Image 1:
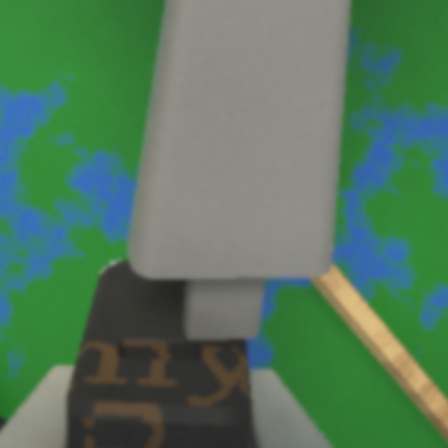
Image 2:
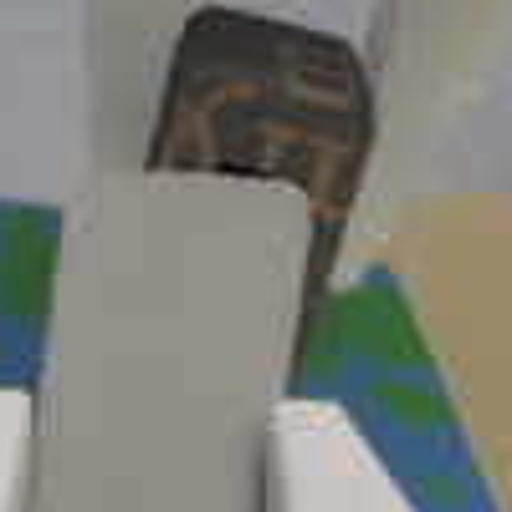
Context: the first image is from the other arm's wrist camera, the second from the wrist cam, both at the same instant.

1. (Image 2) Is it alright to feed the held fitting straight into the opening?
No. Swing the held fitting's rear end 3° right and 4° away from the camera, pivoting on its tip. Roll it 13° clockwise, as seen from its rear end. Move the held fitting 0.0057 m right and 0.0018 m away from the camera. Then push it straight in.
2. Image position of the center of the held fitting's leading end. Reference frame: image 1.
(220, 332)
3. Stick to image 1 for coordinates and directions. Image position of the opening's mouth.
(160, 349)
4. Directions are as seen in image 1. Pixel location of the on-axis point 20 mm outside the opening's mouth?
(163, 163)
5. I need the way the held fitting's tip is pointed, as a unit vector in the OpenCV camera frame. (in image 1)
[-0.08, 0.96, 0.28]
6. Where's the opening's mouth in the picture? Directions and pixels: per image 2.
(259, 191)
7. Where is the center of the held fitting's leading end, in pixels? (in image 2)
(192, 185)
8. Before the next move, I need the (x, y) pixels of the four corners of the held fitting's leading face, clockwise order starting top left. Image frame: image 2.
(149, 169), (237, 174), (236, 202), (148, 197)
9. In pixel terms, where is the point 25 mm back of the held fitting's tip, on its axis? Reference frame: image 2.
(174, 305)
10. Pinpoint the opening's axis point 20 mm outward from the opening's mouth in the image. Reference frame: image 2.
(270, 297)
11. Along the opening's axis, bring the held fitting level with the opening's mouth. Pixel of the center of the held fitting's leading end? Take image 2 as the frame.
(192, 176)
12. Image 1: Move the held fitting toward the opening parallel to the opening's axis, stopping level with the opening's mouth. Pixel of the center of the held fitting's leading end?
(219, 351)
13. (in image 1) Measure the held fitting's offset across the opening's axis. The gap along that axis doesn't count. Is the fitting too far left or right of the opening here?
right
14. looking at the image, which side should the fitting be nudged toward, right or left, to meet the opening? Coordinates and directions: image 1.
left
